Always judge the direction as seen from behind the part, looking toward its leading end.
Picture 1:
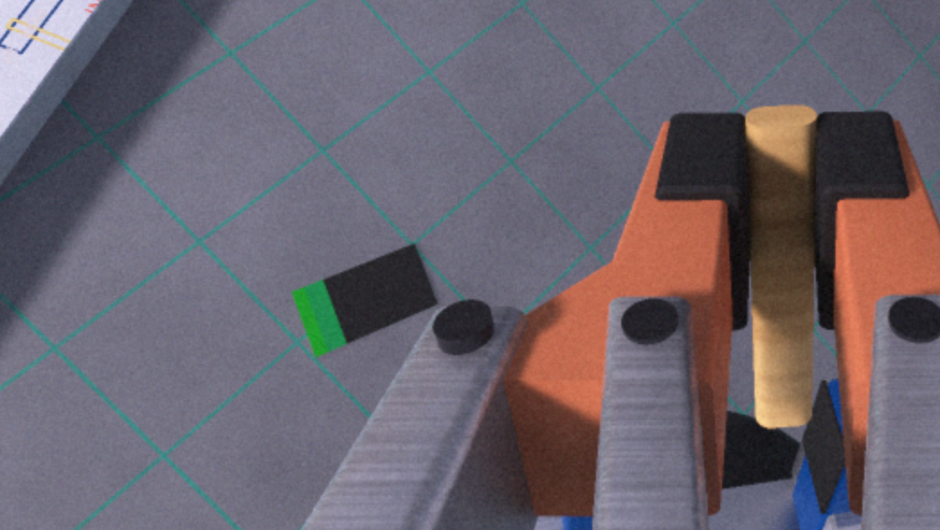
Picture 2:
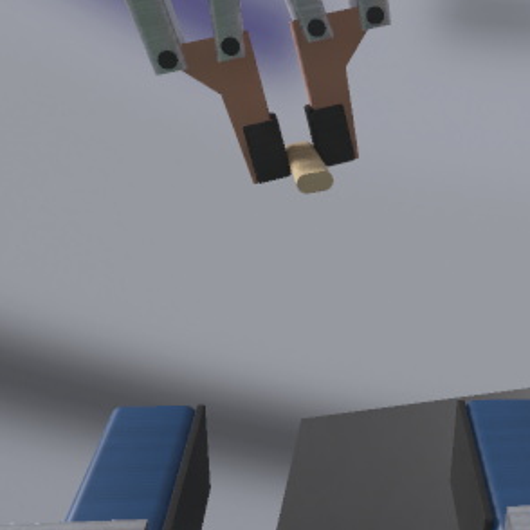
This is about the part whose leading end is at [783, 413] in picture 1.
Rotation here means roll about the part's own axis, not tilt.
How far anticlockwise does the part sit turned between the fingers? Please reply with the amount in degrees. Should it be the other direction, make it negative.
5
